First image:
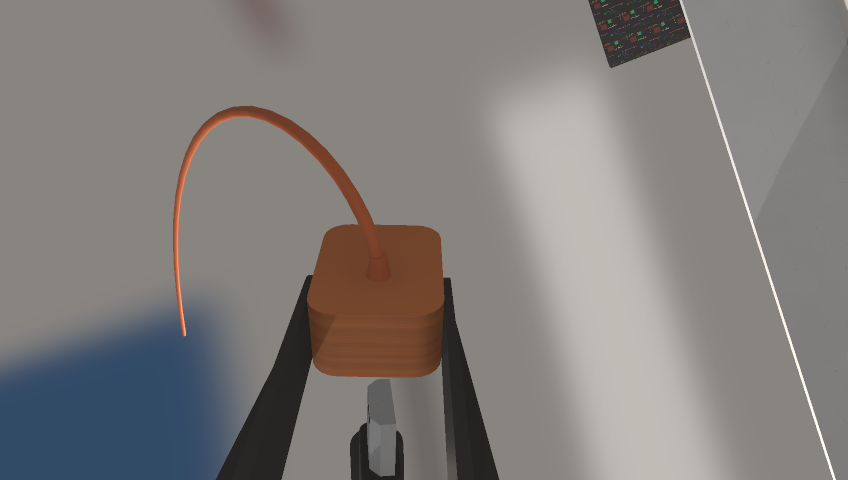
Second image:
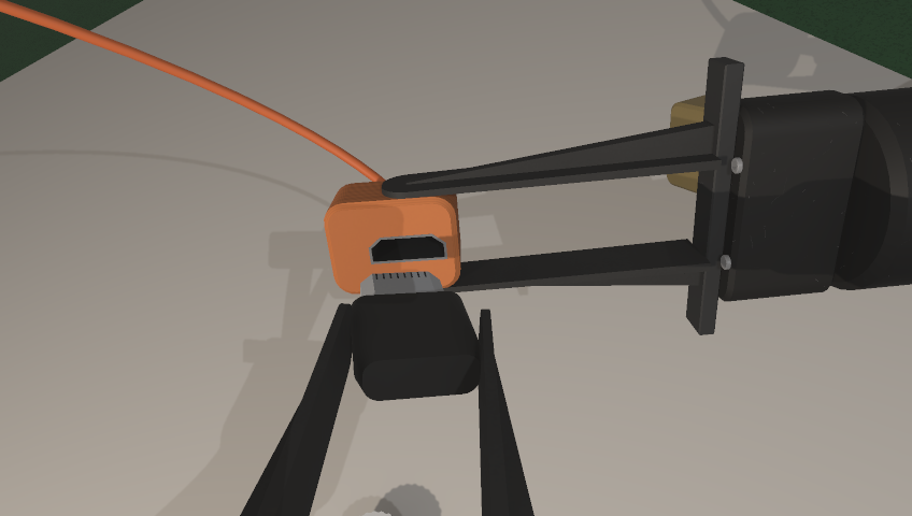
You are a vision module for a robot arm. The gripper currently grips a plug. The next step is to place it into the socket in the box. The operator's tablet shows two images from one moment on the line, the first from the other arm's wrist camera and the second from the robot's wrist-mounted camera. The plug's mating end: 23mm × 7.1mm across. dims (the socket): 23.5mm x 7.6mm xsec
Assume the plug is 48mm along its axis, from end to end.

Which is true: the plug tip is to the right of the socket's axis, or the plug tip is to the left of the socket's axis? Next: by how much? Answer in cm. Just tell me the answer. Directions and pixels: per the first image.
0.00 cm

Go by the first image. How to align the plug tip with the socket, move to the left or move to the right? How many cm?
0.00 cm
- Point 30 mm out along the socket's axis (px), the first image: [381, 416]

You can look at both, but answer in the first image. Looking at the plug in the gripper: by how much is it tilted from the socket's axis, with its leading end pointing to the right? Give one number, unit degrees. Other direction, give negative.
2

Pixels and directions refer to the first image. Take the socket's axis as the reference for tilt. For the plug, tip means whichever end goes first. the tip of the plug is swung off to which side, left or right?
right
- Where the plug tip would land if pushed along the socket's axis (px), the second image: [407, 248]

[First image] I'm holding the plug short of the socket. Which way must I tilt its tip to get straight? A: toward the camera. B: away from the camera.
A

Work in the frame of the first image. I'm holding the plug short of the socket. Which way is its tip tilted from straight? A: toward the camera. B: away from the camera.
B
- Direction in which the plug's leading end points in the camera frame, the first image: [0.04, -0.94, -0.33]
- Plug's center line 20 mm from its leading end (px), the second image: [408, 316]
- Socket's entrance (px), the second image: [407, 248]

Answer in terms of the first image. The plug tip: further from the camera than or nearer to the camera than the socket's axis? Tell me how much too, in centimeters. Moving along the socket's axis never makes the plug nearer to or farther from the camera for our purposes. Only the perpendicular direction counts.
0.02 cm further
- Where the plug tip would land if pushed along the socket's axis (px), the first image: [379, 338]
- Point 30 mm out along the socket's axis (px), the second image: [398, 294]
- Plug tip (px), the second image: [400, 283]
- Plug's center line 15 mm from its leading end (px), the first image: [379, 442]
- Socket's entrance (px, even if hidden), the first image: [379, 338]

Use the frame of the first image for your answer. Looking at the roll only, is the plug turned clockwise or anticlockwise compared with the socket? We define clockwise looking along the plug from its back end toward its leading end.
Clockwise
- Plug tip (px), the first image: [380, 400]
